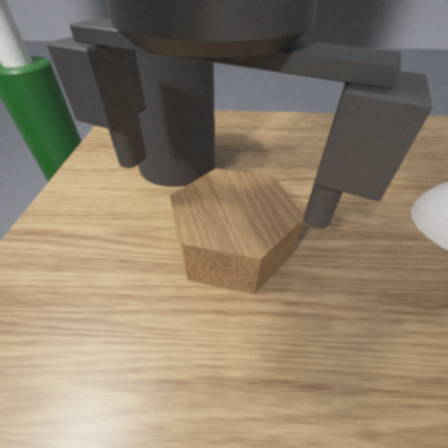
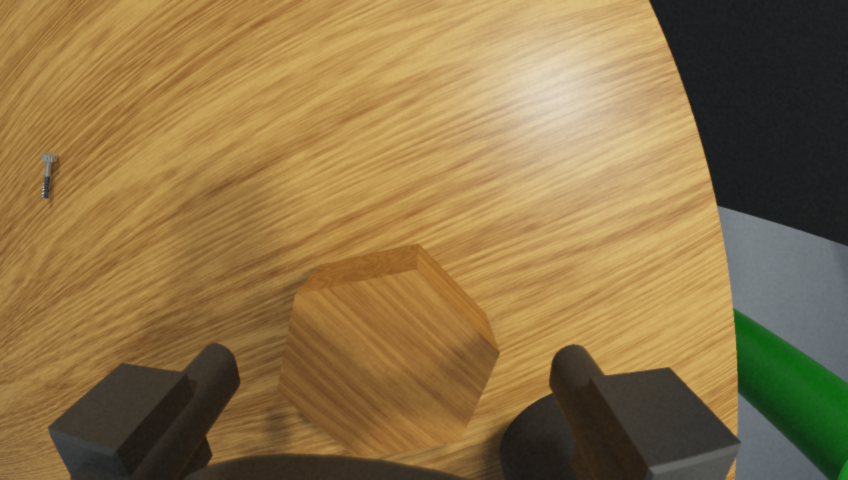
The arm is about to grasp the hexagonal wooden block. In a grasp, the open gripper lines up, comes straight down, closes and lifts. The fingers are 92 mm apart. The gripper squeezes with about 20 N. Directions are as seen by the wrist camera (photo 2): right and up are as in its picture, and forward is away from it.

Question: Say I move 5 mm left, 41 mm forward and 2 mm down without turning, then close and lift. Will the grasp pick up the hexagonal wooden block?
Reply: Yes.
